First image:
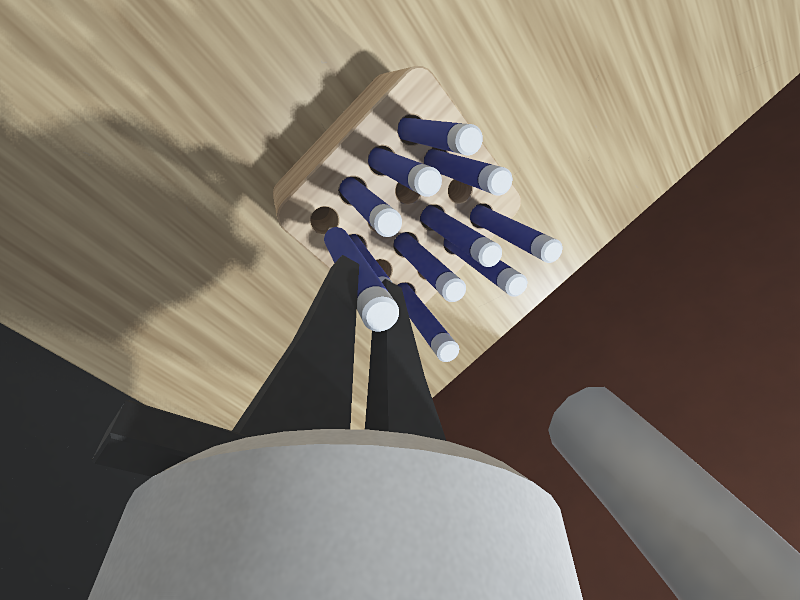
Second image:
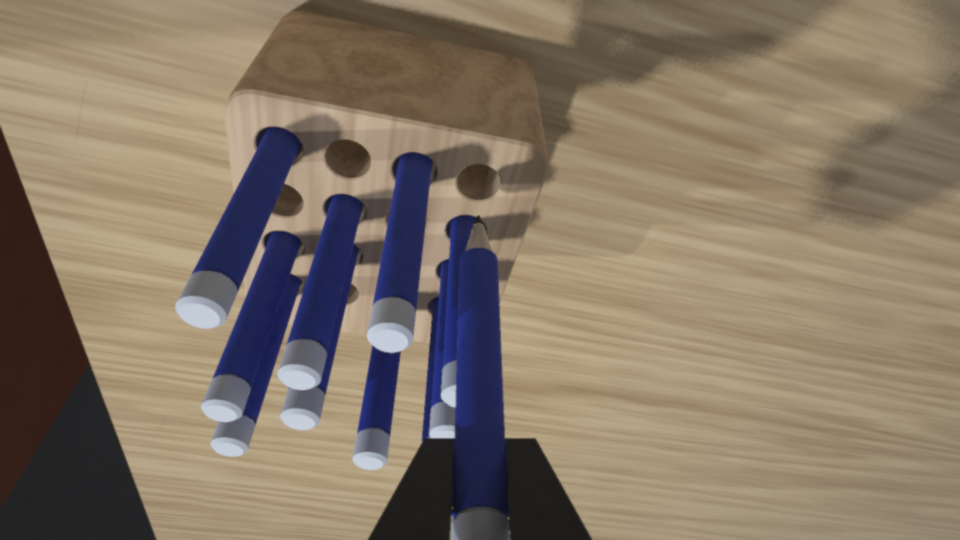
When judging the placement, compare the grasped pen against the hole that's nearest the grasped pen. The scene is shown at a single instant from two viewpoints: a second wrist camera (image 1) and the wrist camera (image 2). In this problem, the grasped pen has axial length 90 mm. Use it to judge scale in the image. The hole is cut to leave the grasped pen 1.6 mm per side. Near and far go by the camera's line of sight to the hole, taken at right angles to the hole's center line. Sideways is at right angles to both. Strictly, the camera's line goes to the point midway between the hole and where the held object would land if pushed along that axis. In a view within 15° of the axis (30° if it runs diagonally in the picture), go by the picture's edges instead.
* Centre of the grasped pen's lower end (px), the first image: (329, 228)
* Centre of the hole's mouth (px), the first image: (324, 220)
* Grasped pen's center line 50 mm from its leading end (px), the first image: (351, 264)
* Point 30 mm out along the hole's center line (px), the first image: (334, 238)
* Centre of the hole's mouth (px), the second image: (478, 183)
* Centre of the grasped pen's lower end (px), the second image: (478, 216)
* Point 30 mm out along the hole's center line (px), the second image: (478, 252)
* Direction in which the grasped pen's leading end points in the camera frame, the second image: [-0.01, -0.71, 0.71]
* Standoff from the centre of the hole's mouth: 15 mm
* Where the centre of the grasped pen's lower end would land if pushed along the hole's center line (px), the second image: (478, 184)
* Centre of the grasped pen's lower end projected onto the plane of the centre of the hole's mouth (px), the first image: (325, 220)

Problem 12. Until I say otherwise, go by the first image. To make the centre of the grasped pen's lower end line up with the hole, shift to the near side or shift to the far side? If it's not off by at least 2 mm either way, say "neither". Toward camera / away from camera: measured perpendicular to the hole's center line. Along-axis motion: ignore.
neither

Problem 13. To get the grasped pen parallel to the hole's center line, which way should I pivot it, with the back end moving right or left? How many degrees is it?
0 degrees

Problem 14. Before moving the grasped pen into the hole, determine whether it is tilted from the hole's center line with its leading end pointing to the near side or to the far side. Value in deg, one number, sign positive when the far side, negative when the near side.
0
